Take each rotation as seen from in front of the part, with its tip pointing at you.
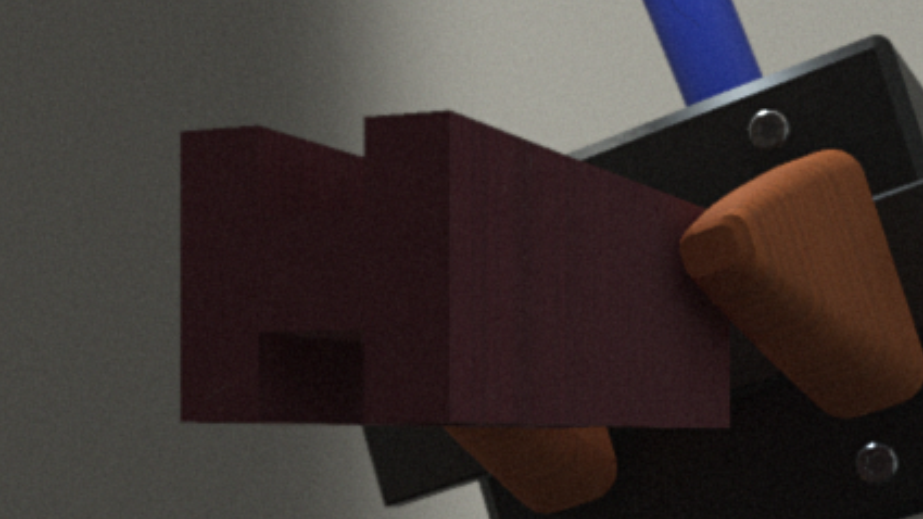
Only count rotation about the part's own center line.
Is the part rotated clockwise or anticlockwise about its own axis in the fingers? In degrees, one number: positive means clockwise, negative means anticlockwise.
18
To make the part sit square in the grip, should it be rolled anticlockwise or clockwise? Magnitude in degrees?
anticlockwise, 18 deg
